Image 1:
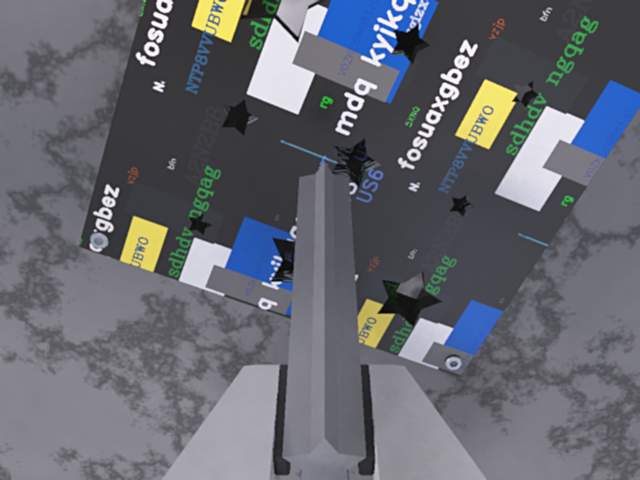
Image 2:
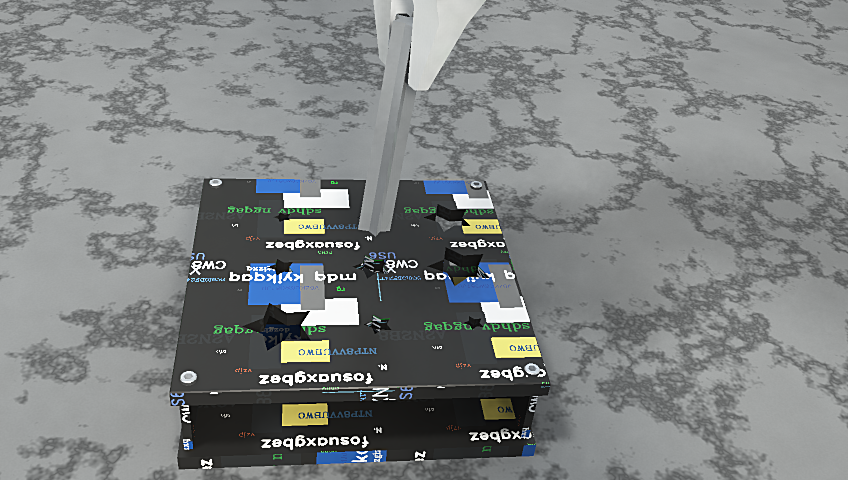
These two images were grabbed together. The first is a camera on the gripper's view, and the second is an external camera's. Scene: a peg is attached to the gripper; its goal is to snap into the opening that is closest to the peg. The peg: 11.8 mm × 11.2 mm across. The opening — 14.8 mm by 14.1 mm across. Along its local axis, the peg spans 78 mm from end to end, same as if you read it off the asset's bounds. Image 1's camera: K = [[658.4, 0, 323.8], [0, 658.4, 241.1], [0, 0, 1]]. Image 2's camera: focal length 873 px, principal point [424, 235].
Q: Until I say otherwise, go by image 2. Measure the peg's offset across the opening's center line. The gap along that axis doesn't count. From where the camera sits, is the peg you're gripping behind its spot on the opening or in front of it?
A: In front
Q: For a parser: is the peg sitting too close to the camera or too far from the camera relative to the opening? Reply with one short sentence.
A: It is too close to the camera.
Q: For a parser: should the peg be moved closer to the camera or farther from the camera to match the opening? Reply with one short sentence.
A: It should be moved farther from the camera.
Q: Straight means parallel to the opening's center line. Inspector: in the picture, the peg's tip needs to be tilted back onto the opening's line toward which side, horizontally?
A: Right
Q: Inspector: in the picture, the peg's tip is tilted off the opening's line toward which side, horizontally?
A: Left
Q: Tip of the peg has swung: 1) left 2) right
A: 1
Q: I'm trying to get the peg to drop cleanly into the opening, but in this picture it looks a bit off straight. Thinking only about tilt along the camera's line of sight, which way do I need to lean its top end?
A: Toward the camera
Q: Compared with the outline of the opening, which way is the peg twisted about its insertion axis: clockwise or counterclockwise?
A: It's twisted counterclockwise.
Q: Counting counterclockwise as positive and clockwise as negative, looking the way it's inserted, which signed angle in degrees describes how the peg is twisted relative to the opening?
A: 22°
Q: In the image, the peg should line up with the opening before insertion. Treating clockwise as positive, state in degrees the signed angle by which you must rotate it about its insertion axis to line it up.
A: +22°
